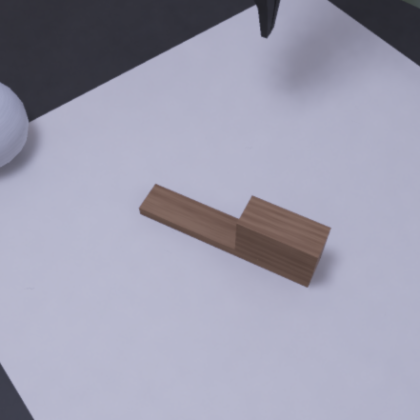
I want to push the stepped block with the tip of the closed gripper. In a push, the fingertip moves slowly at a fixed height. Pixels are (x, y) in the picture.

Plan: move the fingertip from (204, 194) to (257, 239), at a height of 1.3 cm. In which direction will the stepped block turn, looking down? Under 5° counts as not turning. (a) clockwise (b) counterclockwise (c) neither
c
